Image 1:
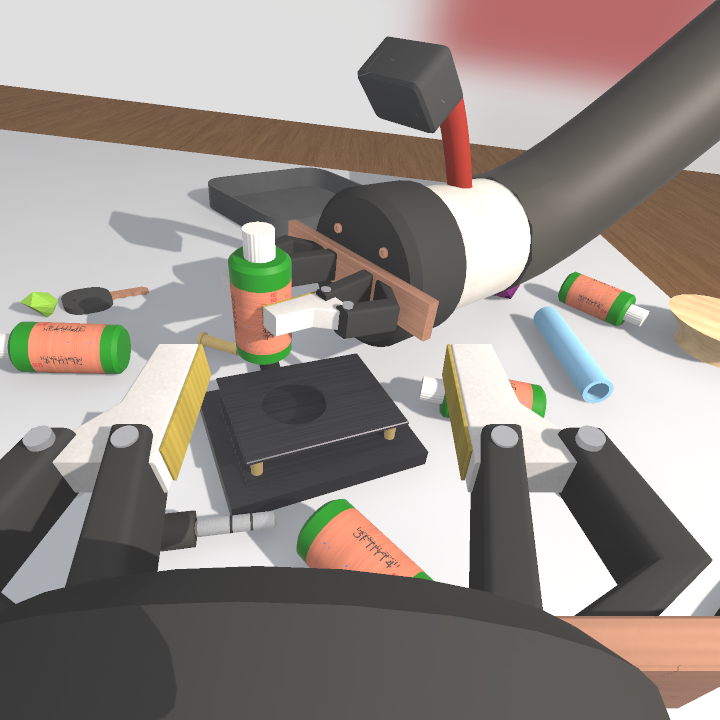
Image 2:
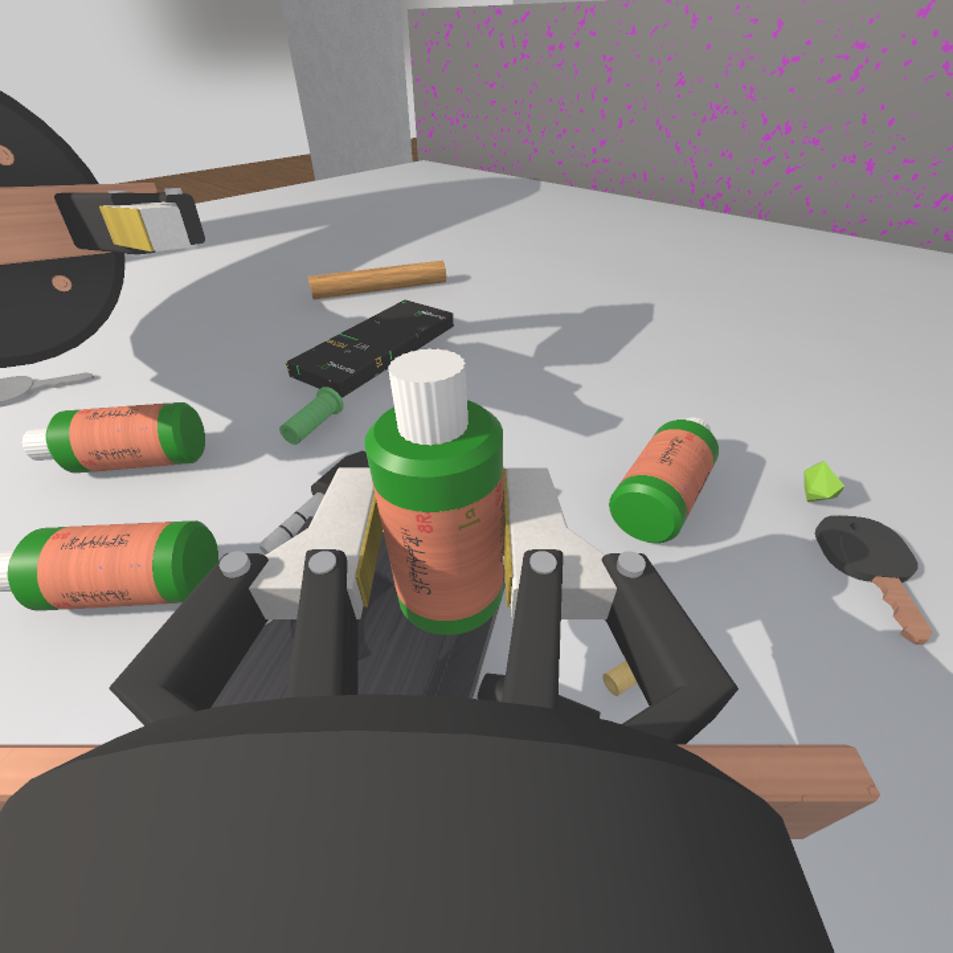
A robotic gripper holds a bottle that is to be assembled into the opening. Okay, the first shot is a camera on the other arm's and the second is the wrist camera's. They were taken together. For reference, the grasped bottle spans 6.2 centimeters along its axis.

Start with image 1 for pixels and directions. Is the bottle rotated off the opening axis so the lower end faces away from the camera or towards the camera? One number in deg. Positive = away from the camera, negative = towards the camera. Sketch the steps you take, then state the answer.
Lower end at (264, 350)
50 mm back along its center line: (259, 255)
If it were straight, that would be at (263, 252)
The difference has a component of 2.9 px towards the camera
At about 0.99 px/mm, that's 2.9 / 0.99 = 2.9 mm
Its top leans asin(2.9 / 50) = 3° that way, so its lower end points away from the camera
Answer: 3
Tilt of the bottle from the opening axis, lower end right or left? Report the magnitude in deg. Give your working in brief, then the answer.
Lower end at (264, 350)
50 mm back along its center line: (259, 255)
If it were straight, that would be at (263, 252)
The difference has a component of 3.9 px left
At about 2.45 px/mm, that's 3.9 / 2.45 = 1.6 mm
Its top leans asin(1.6 / 50) = 2° that way, so its lower end points right
Answer: right, 2 deg
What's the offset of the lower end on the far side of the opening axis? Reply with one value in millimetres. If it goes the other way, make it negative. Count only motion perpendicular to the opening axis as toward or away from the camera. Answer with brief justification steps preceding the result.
Image 1: lower end at (264, 350), opening at (294, 402)
Image 2: lower end at (451, 594), opening at (347, 612)
Let g be the gap along the axis, d the offset away from image 1's camera, and s the offset to the right in image 1
s ≈ -14.2 mm
In image 1 it looks 24.4 mm out along the axis: 0.75 g + 0.66 d + 0.03 s = 24.4
In image 2 it looks -5.3 mm out along the axis: 0.58 g - 0.71 d - 0.41 s = -5.3
Solving: g = 11.2 mm, d = 24.8 mm
Answer: 24.8
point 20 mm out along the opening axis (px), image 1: (295, 367)
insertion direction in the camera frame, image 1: [-0.11, 0.81, 0.58]
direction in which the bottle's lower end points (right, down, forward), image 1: [-0.09, 0.77, 0.63]
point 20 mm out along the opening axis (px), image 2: (332, 566)
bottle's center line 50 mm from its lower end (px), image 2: (433, 424)
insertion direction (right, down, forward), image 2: [0.00, 0.73, 0.68]
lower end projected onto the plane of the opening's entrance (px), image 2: (453, 618)
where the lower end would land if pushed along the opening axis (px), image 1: (264, 368)
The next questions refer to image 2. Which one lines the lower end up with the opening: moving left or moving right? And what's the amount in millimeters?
left, 26.8 mm
